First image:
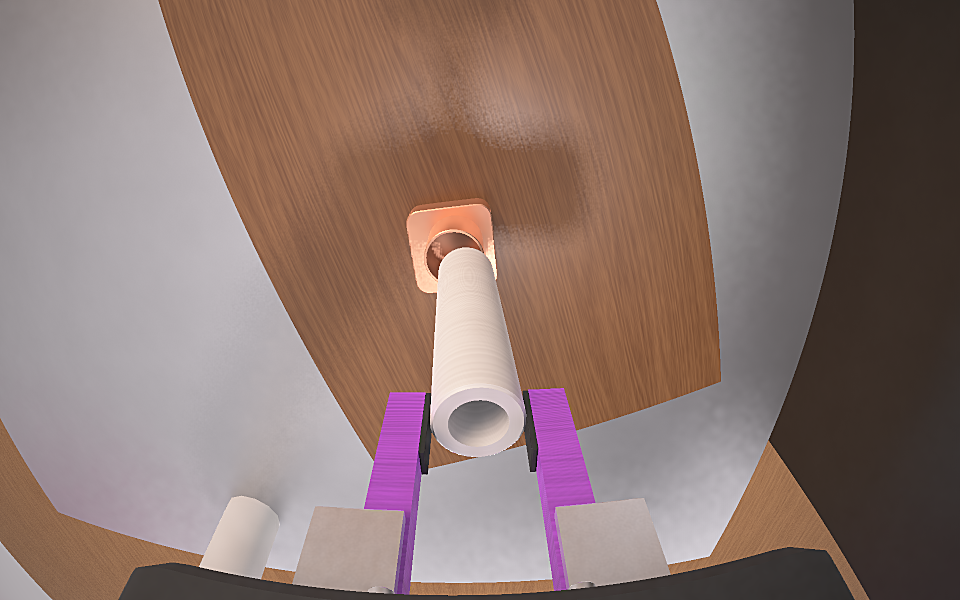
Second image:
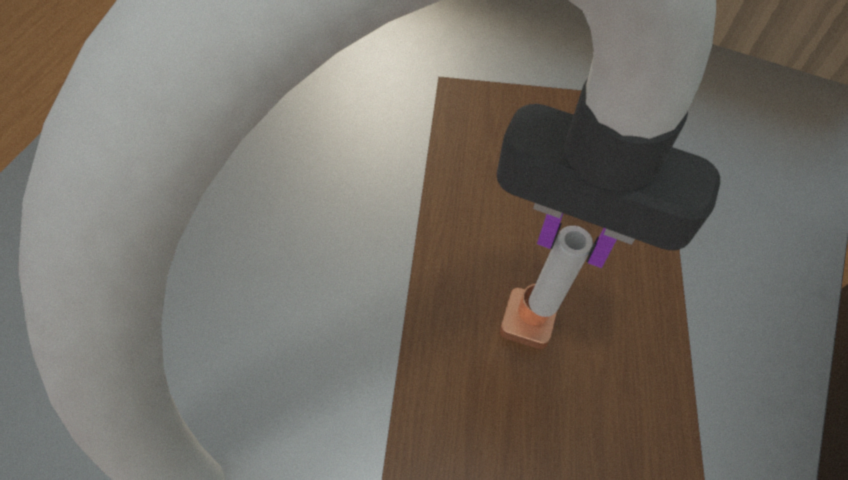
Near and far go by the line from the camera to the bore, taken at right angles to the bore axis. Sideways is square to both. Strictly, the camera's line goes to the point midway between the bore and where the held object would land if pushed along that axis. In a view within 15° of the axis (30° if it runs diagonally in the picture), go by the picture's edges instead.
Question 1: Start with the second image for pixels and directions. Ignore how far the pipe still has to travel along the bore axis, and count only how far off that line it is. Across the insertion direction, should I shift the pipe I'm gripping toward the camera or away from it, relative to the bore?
I should shift it away from the camera.
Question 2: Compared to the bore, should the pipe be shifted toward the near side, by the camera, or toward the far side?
Toward the far side, 6.2 mm.
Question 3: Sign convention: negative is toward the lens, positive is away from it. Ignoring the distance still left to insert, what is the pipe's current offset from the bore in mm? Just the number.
-6.2
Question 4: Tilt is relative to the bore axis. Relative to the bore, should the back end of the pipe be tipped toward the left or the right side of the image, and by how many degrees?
Toward the left side, 2 degrees
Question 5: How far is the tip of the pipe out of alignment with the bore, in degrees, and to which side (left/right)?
2 degrees, left
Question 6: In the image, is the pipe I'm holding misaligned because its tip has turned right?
No
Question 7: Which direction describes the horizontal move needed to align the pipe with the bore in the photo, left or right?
Left
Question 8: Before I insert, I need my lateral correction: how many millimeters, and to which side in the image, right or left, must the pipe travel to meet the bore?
6.2 mm, left
